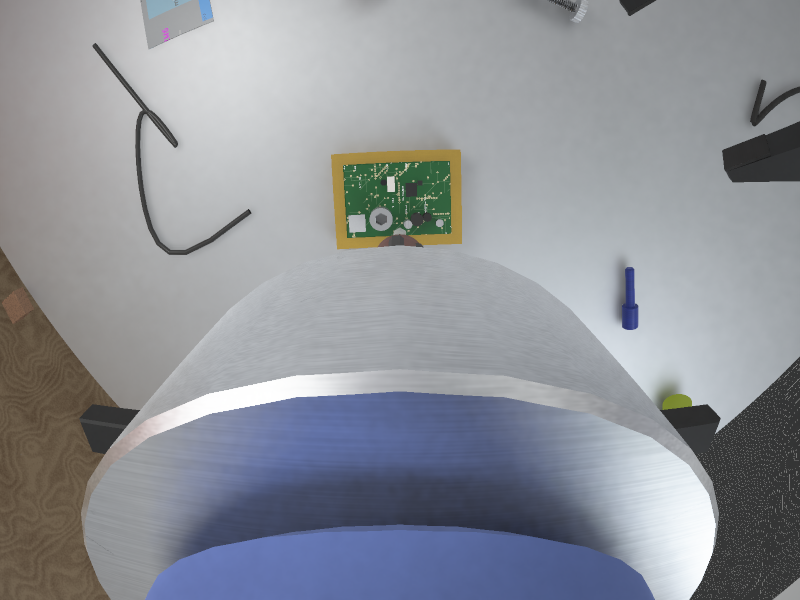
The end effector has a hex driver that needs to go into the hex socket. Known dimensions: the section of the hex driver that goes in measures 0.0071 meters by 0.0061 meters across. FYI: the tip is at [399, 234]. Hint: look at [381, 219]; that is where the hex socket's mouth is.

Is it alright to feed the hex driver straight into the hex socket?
Not yet. Tilt the hex driver's rear end 2.0 degrees right and 2.1 degrees toward the top of the picture, pivoting on its tip. Roll it 2.1 degrees counterclockwise, as seen from its rear end. Move the hex driver 10.0 mm left and 1.9 mm toward the top of the picture. Then push it straight in.

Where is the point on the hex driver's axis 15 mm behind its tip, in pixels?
[399, 240]

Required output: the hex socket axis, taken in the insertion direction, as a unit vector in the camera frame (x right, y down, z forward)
[-0.04, -0.31, 0.95]

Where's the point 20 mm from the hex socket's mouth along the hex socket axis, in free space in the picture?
[380, 224]

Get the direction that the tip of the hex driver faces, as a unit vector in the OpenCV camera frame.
[0.00, -0.35, 0.94]

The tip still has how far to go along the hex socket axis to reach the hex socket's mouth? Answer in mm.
Can't tell exactly from nearly end-on: probably 35 to 63 mm. A look from the side would settle it.

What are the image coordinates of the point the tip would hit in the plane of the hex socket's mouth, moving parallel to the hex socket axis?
[397, 222]
